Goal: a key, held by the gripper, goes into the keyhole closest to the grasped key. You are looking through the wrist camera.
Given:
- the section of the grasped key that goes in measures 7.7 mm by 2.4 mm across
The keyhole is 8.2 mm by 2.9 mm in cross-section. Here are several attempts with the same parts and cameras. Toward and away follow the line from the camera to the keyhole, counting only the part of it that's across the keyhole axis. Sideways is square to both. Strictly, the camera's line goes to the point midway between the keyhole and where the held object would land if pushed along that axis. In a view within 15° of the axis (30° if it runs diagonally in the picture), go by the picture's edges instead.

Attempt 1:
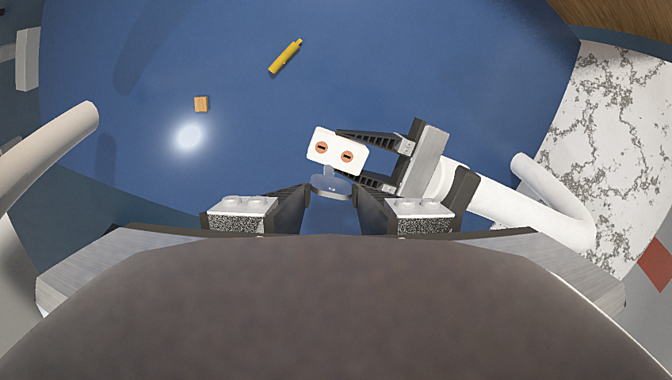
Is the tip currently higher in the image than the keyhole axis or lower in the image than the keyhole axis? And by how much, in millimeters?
3 mm higher
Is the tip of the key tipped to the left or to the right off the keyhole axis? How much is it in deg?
0°
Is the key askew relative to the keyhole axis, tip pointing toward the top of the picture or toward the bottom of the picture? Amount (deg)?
0°
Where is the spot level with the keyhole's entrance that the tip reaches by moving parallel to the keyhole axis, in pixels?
(326, 144)
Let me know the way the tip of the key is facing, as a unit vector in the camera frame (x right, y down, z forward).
[-0.06, -0.40, 0.91]

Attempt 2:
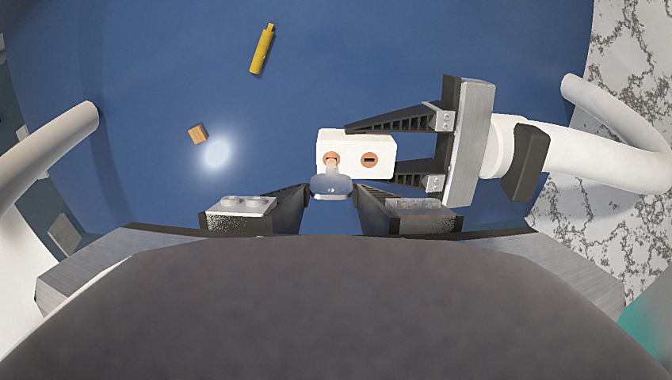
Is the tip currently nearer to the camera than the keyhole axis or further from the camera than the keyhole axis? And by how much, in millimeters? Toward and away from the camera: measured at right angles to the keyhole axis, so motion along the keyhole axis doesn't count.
0 mm
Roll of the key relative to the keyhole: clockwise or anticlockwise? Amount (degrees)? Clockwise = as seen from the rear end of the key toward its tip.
0°
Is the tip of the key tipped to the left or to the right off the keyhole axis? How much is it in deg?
0°
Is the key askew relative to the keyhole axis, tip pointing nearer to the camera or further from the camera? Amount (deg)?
0°
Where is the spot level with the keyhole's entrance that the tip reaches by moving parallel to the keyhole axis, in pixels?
(331, 159)
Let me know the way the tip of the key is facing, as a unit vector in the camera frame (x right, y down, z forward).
[-0.01, -0.52, 0.86]

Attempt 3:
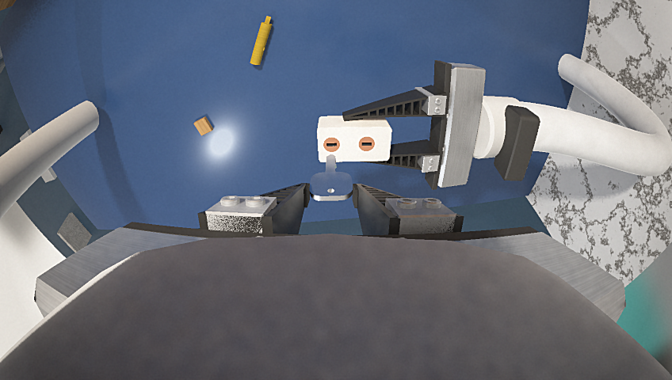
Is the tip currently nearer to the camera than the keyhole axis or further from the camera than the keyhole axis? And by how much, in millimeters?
0 mm
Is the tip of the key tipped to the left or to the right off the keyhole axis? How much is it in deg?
0°
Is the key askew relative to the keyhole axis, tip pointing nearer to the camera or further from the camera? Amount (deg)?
0°
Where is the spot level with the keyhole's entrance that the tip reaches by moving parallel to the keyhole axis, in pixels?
(331, 144)
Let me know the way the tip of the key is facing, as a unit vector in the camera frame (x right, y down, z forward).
[-0.01, -0.58, 0.82]

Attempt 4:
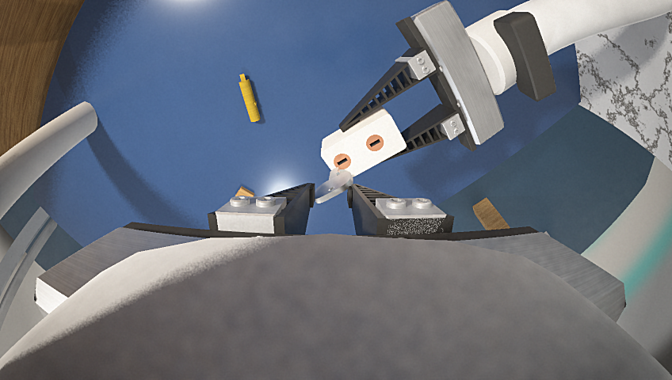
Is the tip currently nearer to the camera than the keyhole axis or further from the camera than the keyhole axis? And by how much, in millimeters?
5 mm further
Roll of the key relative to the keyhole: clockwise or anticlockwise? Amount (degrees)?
2° clockwise
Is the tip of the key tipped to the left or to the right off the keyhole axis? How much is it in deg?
2° right
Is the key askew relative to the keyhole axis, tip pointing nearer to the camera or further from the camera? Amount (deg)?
11° further
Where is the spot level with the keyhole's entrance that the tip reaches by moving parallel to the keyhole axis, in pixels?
(335, 167)
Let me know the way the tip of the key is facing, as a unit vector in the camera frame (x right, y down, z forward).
[0.04, -0.34, 0.94]

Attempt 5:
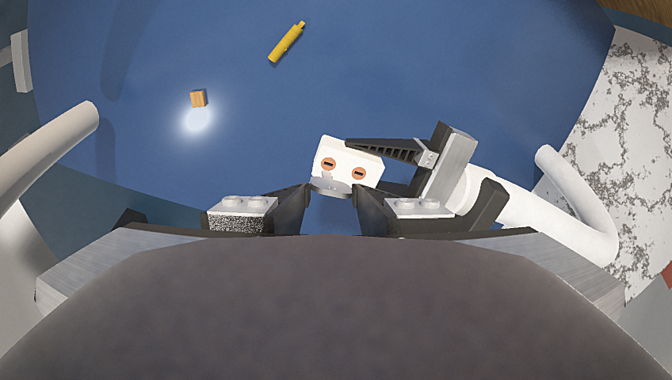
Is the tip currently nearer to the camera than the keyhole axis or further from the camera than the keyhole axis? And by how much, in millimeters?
6 mm nearer
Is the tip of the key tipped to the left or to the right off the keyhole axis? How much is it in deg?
5° left
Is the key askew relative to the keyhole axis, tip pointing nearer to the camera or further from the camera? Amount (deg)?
14° further
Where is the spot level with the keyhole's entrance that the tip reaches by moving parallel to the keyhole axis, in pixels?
(326, 157)
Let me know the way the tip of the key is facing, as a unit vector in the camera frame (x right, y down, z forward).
[-0.11, -0.30, 0.95]

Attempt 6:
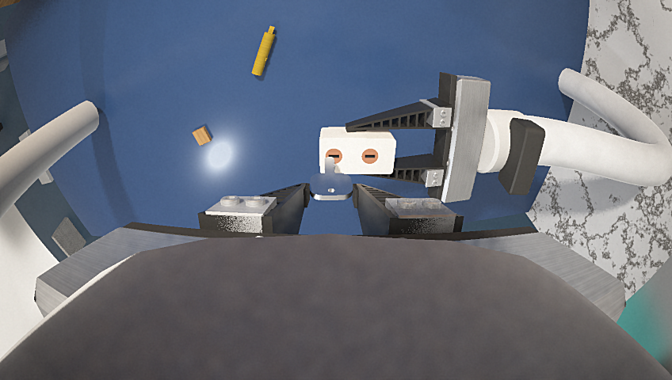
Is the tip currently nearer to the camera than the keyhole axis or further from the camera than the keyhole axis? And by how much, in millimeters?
3 mm nearer
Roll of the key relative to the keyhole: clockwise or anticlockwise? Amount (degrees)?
1° clockwise
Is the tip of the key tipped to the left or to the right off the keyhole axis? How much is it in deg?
2° left
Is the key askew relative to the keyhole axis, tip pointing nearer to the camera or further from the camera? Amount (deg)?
2° nearer
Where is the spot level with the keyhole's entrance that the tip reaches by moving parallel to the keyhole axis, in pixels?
(329, 153)
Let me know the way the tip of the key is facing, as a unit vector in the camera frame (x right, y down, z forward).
[-0.04, -0.54, 0.84]

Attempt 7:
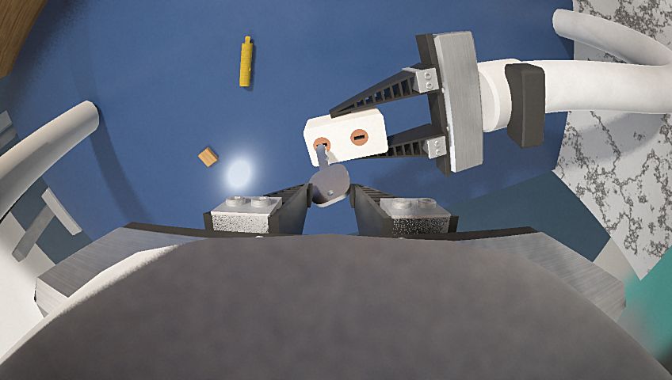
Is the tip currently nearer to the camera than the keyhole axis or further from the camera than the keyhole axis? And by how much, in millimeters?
3 mm nearer
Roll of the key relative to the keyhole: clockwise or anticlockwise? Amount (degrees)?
13° anticlockwise
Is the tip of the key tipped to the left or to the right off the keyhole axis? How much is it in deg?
13° left
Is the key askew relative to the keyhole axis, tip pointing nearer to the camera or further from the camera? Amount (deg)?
16° nearer
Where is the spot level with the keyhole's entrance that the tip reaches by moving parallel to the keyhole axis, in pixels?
(320, 141)
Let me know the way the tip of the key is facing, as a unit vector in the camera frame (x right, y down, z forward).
[-0.19, -0.74, 0.64]

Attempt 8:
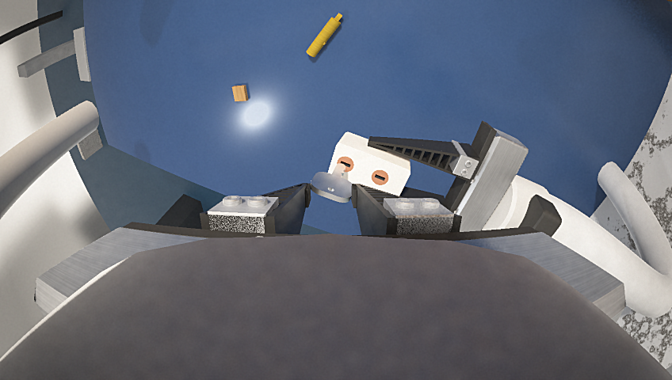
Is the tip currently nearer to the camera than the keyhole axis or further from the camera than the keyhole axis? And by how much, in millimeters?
0 mm
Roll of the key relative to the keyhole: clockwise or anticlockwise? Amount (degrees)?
0°
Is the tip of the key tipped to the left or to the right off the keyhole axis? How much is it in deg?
2° left
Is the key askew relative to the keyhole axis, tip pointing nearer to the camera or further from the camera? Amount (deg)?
7° further
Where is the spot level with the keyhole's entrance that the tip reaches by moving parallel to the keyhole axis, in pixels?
(343, 162)
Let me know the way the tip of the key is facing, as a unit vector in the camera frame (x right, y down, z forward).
[0.18, -0.42, 0.89]
